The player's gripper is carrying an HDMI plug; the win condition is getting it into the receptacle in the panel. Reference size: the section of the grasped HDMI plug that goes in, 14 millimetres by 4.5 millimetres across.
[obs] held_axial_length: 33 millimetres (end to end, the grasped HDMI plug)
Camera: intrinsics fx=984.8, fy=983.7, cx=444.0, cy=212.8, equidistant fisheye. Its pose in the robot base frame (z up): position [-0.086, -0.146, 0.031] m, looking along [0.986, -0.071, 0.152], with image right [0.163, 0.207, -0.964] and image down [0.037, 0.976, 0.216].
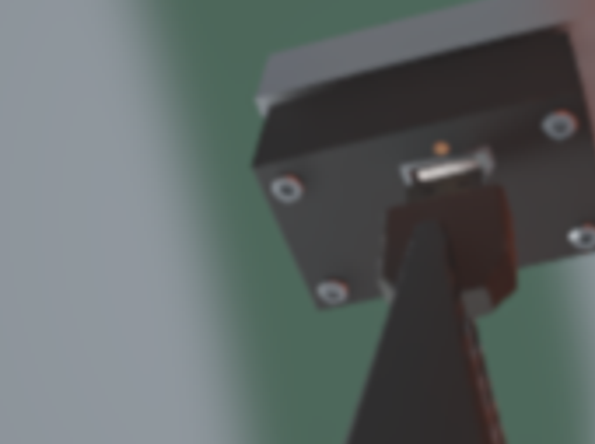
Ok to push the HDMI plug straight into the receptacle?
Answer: Yes. It's lined up and straight, so slide it straight in.

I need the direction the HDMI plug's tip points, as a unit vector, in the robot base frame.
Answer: [0.78, -0.63, 0.00]

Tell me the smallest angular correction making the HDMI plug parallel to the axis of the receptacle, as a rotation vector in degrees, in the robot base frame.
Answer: [0, 0, 0]
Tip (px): (448, 184)
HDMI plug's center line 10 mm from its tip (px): (448, 217)
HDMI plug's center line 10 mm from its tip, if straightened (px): (448, 217)
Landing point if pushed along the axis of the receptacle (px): (448, 171)
